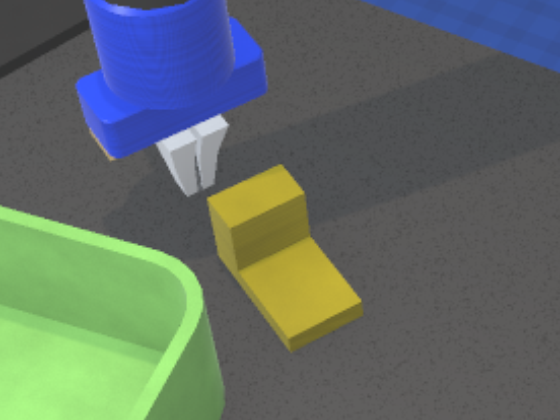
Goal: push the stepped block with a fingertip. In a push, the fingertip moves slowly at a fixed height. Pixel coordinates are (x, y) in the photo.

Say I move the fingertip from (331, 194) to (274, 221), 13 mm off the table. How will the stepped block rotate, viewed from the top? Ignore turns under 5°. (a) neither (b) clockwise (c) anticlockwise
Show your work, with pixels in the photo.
In the photo, it goes mostly left.
The center of mass is at (275, 249). Projected to the push's height, it's at (276, 255).
The push's line passes above the center of mass.
Pushing left, above the center of mass, turns it counterclockwise.
Answer: c
